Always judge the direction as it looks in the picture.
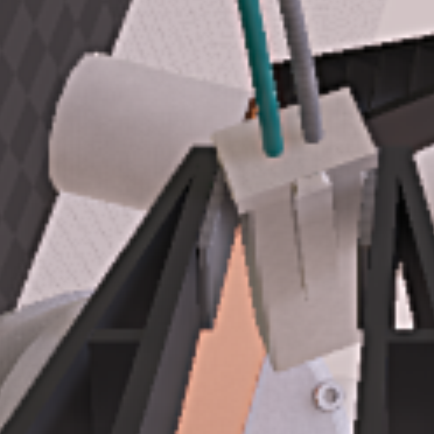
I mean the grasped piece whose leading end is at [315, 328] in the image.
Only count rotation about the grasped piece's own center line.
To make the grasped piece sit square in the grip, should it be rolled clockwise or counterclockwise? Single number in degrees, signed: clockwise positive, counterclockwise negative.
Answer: +22
